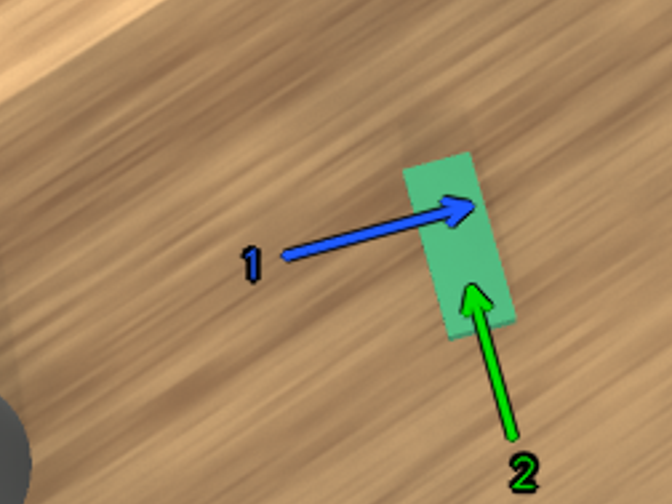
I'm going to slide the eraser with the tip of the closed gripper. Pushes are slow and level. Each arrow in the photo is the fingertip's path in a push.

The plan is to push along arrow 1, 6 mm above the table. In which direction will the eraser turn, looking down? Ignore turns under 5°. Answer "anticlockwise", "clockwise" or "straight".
clockwise
